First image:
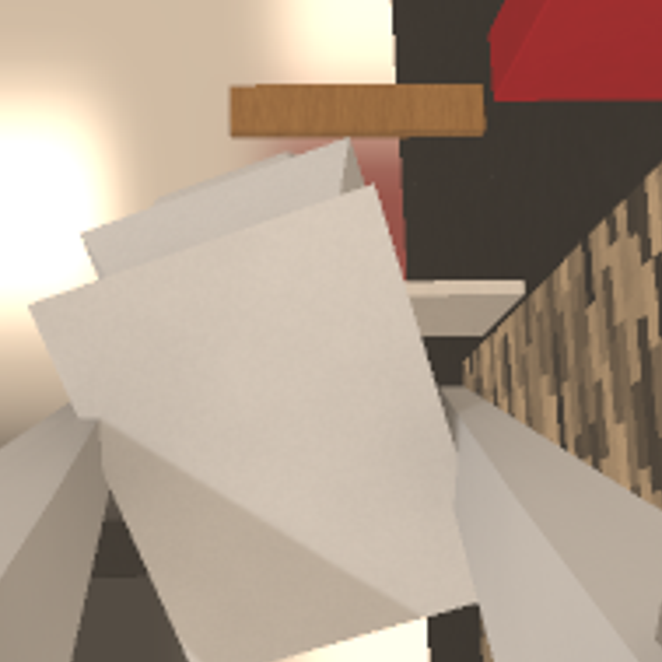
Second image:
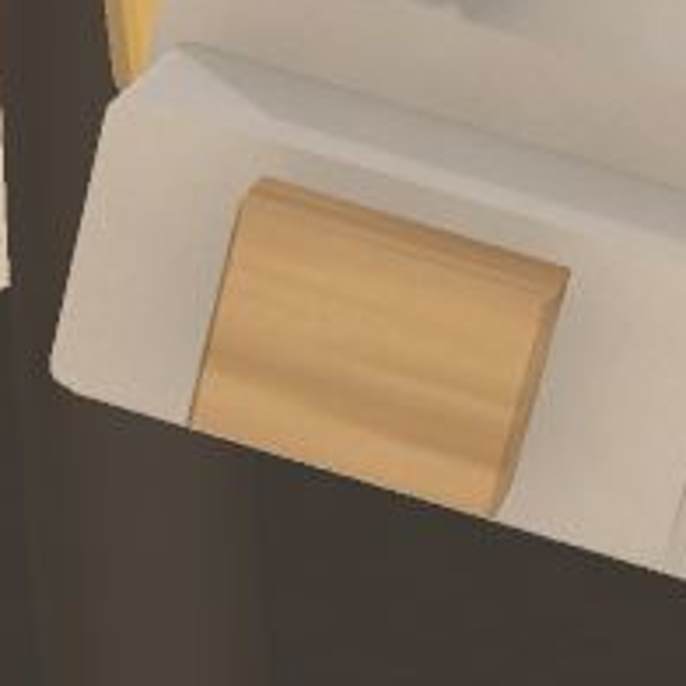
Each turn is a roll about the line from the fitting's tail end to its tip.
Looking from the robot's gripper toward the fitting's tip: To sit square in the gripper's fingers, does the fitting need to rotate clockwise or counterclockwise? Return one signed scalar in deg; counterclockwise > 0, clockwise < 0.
-19
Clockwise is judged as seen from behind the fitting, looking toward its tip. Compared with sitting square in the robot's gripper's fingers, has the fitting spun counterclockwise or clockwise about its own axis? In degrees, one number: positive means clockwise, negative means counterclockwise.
-19
